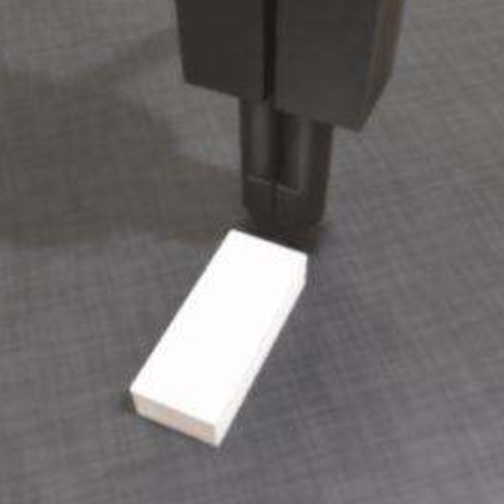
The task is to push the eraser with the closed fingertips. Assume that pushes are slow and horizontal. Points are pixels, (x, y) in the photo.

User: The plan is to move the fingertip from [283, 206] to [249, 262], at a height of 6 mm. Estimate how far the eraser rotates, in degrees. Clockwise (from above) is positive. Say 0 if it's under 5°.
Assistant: 0
